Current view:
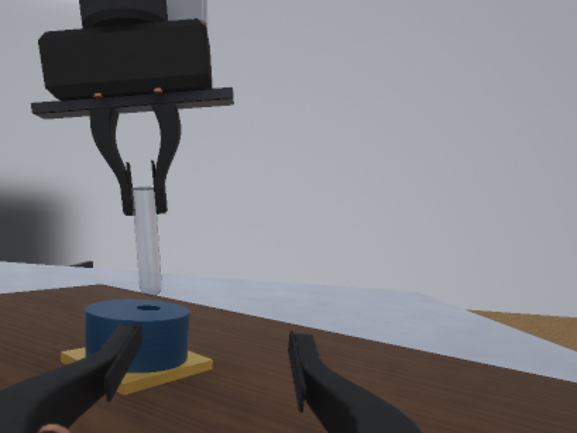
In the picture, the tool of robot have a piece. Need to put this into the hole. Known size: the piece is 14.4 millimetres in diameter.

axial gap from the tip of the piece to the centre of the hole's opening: 8.7 mm
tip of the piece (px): x=151, y=296
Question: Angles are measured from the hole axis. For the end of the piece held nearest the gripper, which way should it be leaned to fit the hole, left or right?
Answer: right
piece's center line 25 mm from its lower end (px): x=148, y=256
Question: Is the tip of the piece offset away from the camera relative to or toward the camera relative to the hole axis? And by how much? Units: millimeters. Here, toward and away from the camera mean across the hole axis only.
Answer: Can't tell exactly from this view: probably between 19.0 mm toward and 0.0 mm. A closer look or another angle would help.
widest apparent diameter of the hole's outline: 25 px
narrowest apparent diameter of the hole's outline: 5 px
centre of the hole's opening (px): x=148, y=307
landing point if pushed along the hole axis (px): x=151, y=309
